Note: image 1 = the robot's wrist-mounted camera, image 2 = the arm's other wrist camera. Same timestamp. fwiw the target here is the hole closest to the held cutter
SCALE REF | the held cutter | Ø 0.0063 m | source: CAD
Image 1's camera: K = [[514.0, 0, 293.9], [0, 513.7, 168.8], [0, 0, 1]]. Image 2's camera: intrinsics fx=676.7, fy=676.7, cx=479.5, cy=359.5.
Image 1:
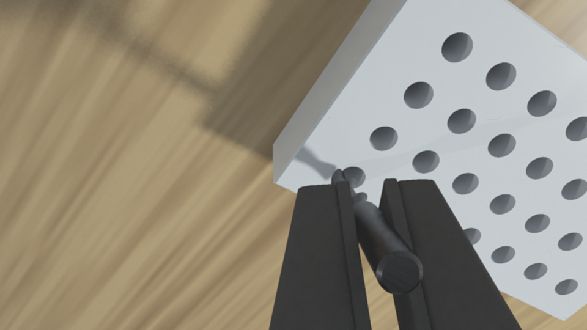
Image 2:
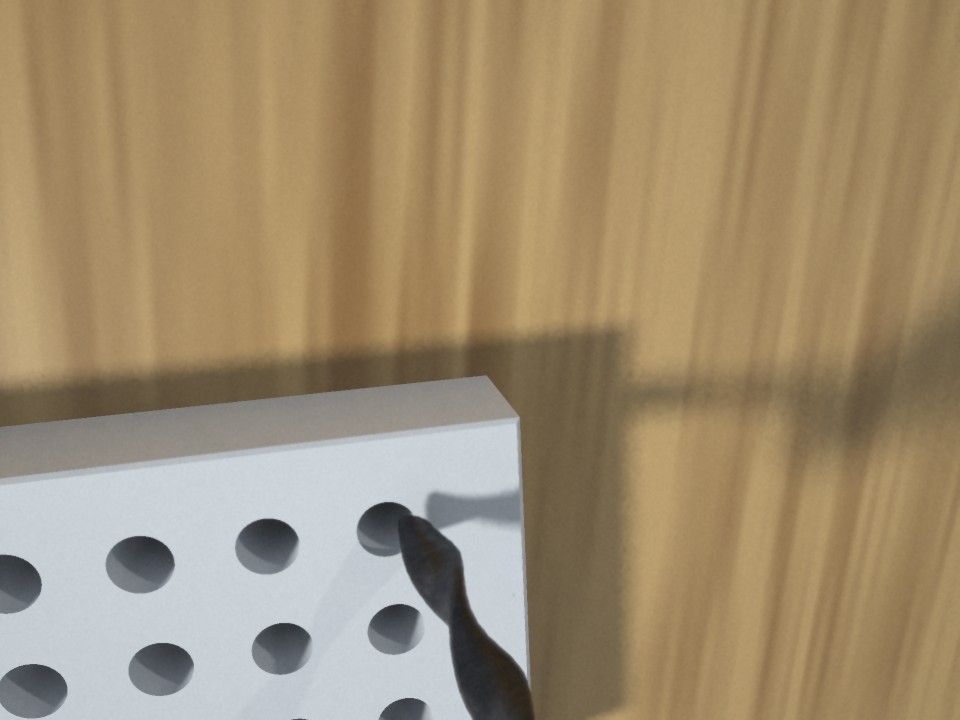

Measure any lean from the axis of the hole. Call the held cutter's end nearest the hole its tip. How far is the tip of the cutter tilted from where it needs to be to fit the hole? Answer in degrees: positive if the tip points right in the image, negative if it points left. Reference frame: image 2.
-11°
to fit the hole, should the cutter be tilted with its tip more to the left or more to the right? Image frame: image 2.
right
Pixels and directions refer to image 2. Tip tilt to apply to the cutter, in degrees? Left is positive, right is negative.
-11°
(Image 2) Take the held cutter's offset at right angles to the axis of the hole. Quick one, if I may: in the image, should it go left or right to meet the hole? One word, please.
left
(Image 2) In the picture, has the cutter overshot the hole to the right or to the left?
It has overshot to the right.
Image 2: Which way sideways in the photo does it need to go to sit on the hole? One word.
left
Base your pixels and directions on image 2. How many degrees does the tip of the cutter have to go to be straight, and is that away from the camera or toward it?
21°, away from the camera
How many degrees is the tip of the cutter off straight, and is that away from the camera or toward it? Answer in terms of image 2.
21°, toward the camera
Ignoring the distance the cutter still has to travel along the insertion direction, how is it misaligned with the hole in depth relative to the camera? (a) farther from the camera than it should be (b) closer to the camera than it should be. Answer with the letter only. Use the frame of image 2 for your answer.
b
